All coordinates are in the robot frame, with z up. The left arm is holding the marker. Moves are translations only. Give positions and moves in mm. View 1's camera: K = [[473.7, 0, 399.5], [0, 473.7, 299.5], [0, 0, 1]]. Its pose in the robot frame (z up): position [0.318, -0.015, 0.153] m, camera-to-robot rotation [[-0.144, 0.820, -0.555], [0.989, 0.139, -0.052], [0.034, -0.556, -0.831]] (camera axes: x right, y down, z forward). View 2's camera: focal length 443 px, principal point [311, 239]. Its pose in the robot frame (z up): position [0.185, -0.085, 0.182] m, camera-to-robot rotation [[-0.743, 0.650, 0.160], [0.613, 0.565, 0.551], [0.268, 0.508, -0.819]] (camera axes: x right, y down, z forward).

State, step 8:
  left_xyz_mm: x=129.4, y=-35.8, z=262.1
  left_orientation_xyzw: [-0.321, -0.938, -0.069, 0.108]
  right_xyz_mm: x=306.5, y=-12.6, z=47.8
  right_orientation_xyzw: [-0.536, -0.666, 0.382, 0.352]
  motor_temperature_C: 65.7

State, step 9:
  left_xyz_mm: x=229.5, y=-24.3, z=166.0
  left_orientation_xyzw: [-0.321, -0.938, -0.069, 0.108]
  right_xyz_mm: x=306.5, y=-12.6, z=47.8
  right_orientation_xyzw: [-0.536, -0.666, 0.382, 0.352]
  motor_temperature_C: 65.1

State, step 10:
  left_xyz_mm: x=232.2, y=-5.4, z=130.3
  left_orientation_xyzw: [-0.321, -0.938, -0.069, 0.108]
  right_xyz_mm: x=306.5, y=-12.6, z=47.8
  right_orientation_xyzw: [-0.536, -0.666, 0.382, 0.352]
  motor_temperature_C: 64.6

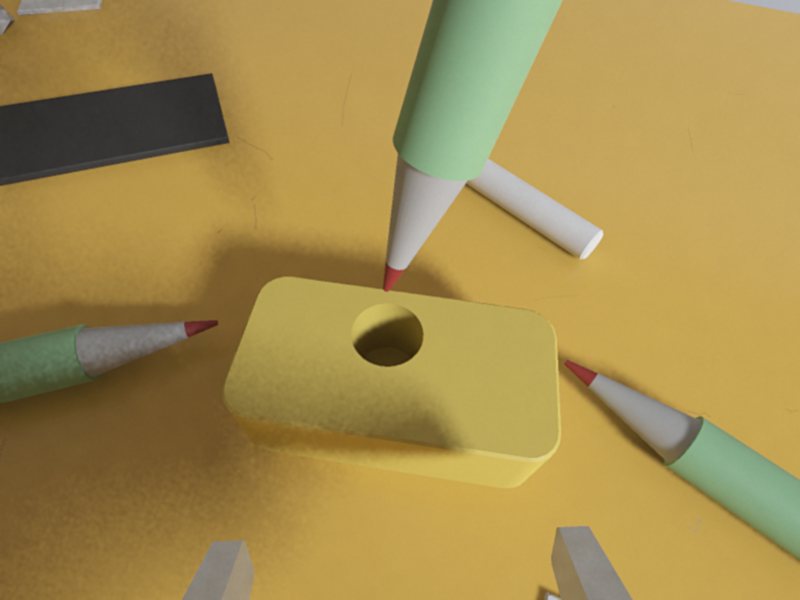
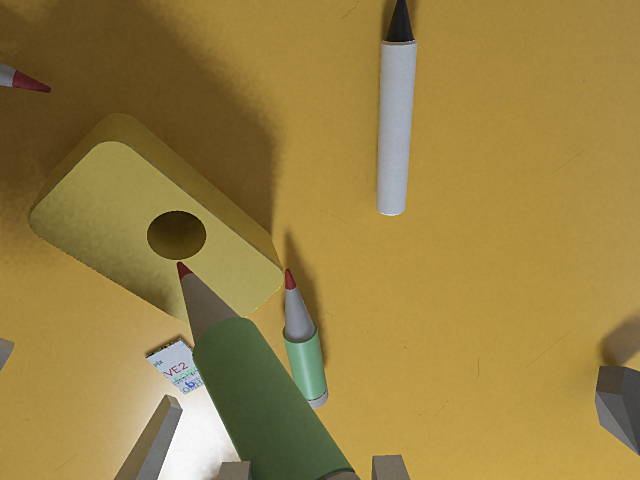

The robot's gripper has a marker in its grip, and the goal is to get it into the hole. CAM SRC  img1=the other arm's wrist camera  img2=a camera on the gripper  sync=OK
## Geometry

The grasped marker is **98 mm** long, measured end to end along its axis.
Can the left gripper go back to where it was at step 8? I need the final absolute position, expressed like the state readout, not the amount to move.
x=129.4, y=-35.8, z=262.1
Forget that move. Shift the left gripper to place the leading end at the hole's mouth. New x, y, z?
x=233.5, y=-4.6, z=109.2
